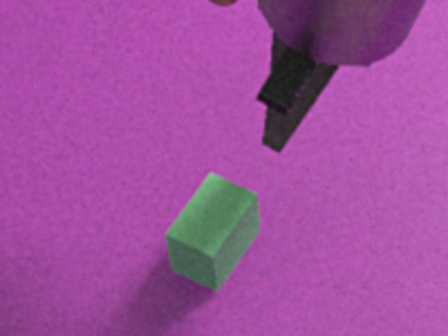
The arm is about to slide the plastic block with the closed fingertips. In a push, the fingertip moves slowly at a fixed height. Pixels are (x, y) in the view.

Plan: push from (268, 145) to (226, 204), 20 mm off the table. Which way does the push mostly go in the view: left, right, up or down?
down

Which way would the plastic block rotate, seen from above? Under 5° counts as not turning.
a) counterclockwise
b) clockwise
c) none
c
